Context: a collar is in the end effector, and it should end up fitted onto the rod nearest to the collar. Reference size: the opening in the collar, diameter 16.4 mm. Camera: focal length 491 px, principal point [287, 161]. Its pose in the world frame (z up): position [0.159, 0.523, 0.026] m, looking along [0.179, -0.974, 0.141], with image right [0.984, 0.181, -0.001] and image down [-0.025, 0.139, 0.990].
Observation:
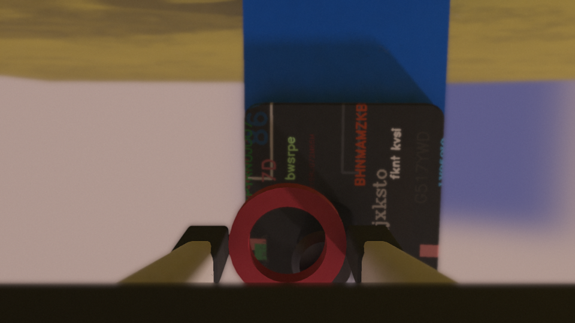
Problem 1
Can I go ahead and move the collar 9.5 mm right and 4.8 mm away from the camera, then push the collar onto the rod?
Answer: Not yet. Swing the collar's back end 7° left, pivoting on its leading end. Then make that move, and push it straight on.

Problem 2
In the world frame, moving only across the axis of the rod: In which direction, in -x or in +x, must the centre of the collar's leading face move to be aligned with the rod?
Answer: +x

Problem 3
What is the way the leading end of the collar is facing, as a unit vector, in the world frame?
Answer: [0.18, -0.98, -0.01]

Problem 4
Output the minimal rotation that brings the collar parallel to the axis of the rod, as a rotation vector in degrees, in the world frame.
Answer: [-1, 0, 7]

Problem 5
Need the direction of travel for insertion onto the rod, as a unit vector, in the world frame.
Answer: [0.29, -0.96, 0.00]

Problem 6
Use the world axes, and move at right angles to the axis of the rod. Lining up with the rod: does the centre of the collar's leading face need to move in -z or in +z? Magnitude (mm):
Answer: 6.8 mm +z
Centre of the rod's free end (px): [325, 267]
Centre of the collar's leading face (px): [287, 238]
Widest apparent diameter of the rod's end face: 52 px
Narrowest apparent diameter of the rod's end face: 49 px
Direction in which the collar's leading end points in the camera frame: [0.00, -0.15, 0.99]
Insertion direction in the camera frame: [0.12, -0.14, 0.98]
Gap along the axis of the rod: 1.5 mm
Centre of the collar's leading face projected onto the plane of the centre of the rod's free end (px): [288, 235]
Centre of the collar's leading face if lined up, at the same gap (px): [324, 269]
